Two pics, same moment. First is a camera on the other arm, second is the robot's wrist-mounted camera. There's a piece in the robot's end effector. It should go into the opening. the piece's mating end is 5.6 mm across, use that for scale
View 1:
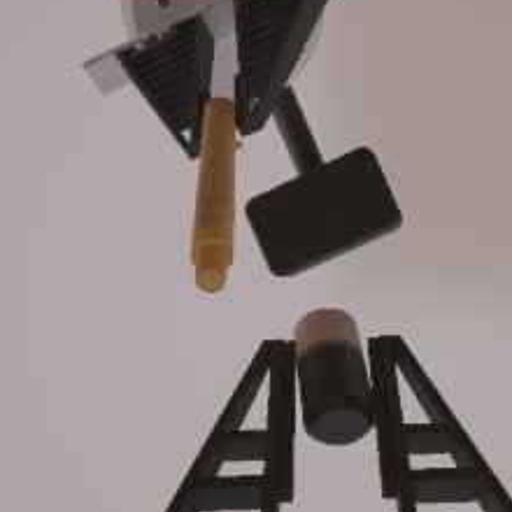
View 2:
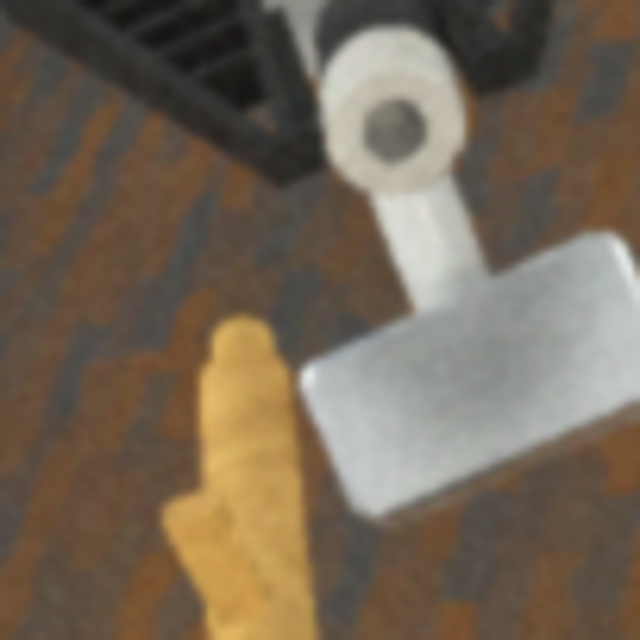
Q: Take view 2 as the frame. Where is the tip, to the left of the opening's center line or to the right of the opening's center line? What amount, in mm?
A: left, 15.8 mm

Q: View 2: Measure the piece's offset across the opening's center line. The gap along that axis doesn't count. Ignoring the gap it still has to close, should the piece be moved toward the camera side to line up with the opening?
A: Yes

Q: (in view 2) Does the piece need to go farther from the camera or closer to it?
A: Closer to the camera, by 18.0 mm.

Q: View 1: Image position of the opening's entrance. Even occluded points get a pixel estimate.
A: [325, 331]

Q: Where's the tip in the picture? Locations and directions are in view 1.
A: [210, 281]

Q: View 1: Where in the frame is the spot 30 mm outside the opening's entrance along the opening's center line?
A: [311, 243]

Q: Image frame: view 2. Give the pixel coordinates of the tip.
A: [242, 341]

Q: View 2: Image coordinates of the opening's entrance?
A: [395, 133]

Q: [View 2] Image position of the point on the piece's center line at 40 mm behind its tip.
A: [260, 601]

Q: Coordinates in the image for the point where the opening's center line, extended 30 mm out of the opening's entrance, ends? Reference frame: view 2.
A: [427, 300]

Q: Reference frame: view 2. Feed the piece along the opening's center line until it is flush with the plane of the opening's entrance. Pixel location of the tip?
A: [242, 333]

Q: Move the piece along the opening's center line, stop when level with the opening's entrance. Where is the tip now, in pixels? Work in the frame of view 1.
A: [210, 287]
